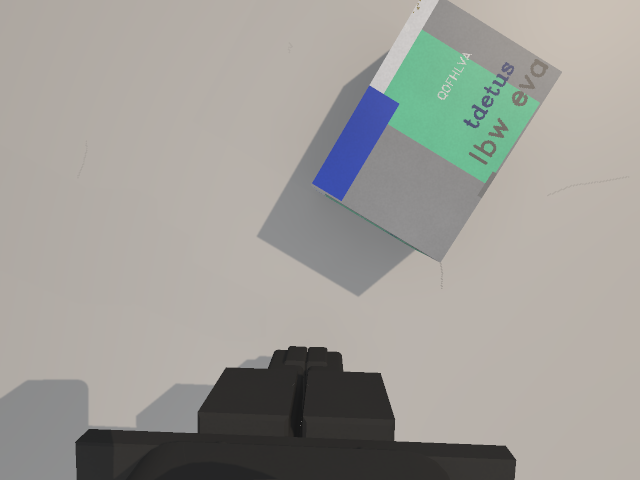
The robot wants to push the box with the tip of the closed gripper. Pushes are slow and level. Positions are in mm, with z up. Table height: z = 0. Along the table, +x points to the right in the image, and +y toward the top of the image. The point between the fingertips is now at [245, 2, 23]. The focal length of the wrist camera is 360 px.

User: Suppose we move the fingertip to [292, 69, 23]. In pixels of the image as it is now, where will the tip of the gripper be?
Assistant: [426, 209]

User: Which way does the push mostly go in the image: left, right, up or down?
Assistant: up

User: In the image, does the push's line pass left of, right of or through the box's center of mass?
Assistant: Right of it

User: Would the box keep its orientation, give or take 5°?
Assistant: No

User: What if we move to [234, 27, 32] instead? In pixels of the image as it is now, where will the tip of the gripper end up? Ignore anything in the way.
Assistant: [276, 319]
